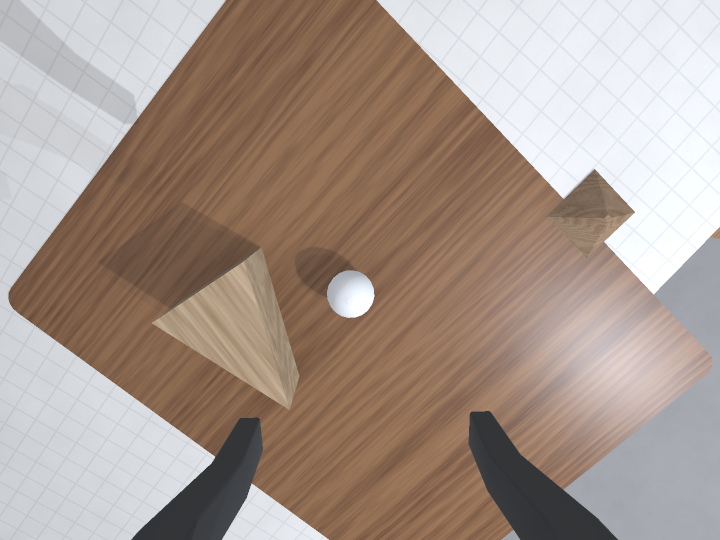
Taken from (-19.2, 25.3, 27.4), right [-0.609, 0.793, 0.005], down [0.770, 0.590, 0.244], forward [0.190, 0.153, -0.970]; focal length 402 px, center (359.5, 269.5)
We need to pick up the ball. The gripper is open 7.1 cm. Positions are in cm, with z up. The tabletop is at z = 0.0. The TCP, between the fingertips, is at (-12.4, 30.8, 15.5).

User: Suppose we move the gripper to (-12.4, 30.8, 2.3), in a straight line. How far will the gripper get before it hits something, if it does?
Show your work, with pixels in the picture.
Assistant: Path of the gripper's tip: (365, 431) to (361, 305)
Height above the table: 15.5 cm to 2.3 cm
Nothing is in the way.
Answer: All the way

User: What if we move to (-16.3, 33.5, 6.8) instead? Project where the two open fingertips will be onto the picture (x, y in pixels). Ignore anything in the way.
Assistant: (378, 309) and (509, 305)

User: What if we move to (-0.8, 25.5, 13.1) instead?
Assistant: (21, 520) and (184, 515)

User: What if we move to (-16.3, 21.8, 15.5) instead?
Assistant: (78, 180) and (323, 173)

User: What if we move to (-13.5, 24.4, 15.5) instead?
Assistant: (110, 302) and (337, 295)
